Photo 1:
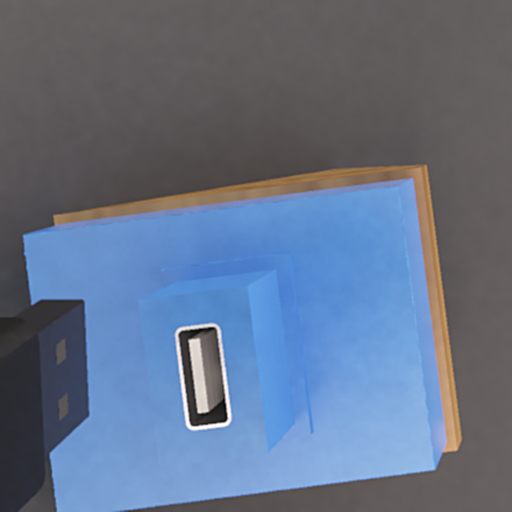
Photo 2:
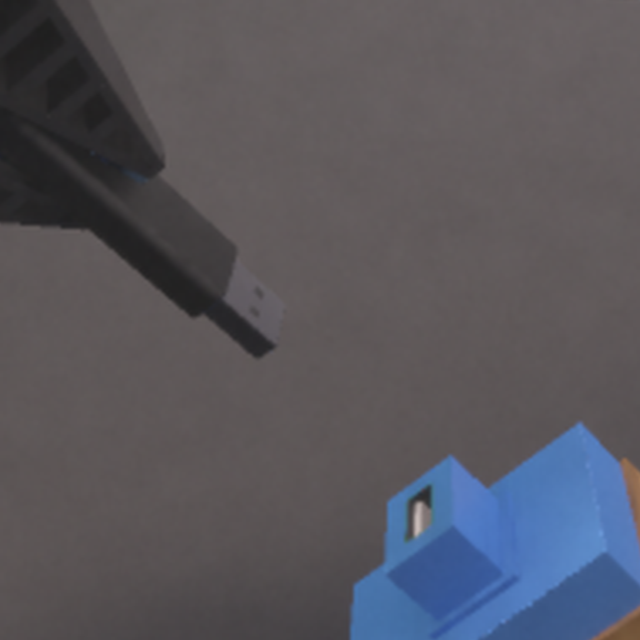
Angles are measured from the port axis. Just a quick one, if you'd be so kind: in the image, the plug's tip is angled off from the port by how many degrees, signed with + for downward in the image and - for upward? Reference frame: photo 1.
-6°
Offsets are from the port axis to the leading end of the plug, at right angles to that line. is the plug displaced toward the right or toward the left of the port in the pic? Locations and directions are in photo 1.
toward the left
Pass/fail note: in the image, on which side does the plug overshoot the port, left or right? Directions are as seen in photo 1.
Left
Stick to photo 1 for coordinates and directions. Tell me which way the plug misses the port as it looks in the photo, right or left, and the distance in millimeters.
Left, 0.9 millimeters
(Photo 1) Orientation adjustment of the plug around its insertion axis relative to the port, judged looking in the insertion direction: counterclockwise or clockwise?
counterclockwise
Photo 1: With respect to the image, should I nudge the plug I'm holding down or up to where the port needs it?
down
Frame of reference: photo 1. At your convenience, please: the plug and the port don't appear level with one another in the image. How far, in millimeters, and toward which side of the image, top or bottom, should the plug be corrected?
Toward the bottom, 11.3 mm
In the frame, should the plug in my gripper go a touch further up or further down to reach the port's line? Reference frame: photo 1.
down
